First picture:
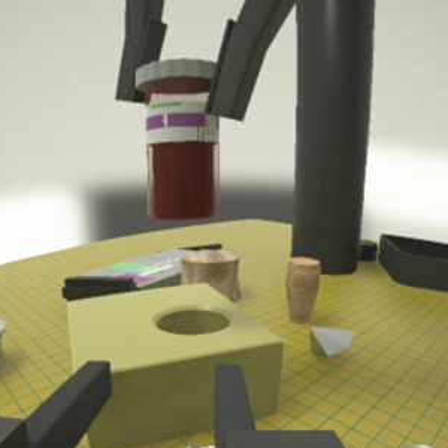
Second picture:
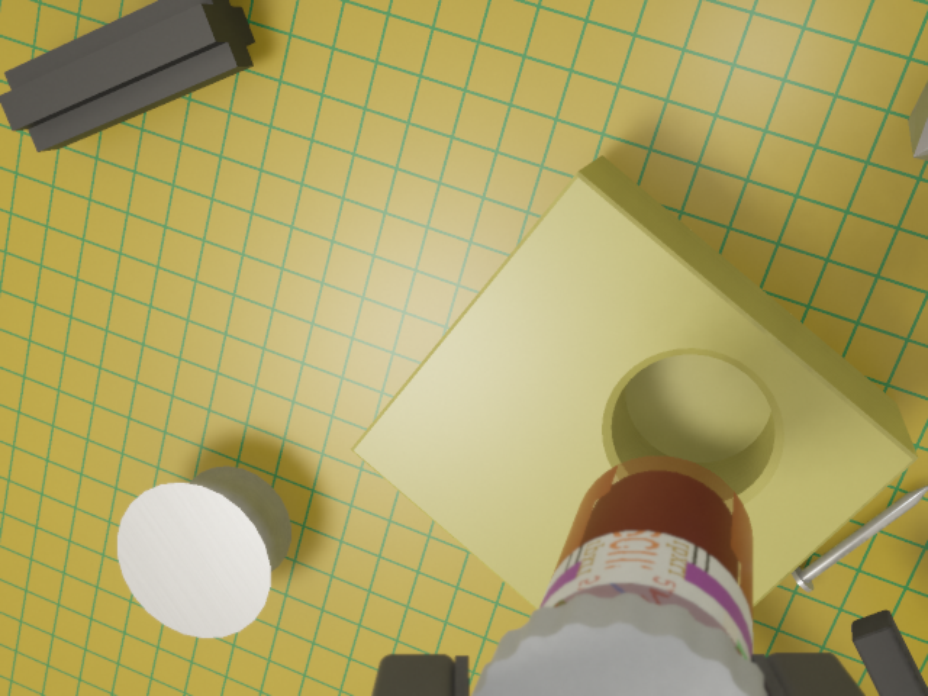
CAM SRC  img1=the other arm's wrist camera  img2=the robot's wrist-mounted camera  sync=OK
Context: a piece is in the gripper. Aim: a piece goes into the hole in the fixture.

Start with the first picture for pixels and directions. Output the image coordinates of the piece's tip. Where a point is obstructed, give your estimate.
[184, 216]
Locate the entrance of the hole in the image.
[192, 318]
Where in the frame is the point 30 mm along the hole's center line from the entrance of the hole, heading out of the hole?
[191, 245]
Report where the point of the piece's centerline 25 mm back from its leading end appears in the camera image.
[183, 150]
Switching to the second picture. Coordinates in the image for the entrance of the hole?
[691, 434]
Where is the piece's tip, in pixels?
[662, 535]
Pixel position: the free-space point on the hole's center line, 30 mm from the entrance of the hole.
[680, 497]
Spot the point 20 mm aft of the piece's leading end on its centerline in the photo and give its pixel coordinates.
[650, 598]
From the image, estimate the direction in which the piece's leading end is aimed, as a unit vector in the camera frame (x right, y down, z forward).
[0.26, -0.26, 0.93]
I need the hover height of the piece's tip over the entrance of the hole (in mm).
41.5
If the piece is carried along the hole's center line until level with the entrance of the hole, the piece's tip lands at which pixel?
[681, 441]
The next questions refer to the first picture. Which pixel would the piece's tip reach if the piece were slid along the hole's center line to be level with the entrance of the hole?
[187, 318]
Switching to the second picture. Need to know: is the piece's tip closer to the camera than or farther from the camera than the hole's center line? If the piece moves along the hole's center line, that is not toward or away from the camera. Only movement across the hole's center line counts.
Farther
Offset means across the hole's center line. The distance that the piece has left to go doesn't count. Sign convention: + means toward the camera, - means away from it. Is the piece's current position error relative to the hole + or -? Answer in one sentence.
The error is -.
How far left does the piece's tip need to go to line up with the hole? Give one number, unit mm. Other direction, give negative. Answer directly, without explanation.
-1.5
